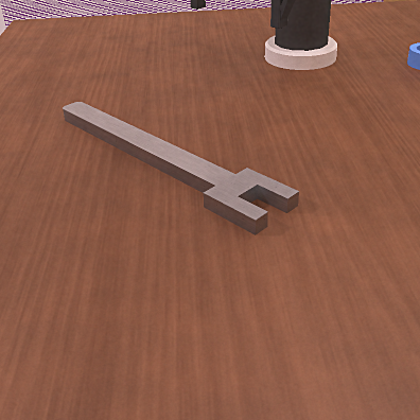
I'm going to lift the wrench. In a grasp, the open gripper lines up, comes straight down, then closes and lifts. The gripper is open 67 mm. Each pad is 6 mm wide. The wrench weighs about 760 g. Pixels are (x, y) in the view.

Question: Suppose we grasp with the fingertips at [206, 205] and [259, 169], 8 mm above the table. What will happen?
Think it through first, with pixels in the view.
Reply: Way in: clear.
The fingers overlap it by 6 mm from their tips.
Width at the pads: 50 mm
Once gripped, the pads press on it head-on.
Weight: about 760 g
Center of mass: [166, 157], 78 mm horizontally from the middle of where it's gripped
That's more twist than the pads can resist.
Answer: It swings in the fingers, since they grip too far from its center of mass.
